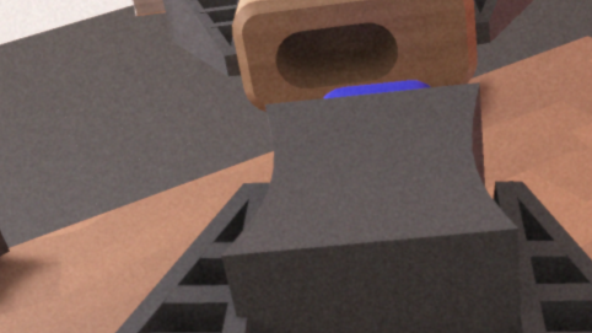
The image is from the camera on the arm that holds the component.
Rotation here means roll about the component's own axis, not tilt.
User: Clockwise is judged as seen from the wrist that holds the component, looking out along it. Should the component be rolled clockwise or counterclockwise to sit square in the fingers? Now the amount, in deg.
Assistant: 6° clockwise
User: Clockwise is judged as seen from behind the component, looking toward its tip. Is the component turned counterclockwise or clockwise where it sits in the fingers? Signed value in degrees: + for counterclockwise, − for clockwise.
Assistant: 6
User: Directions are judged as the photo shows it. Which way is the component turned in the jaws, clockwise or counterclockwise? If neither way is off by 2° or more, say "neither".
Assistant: Counterclockwise
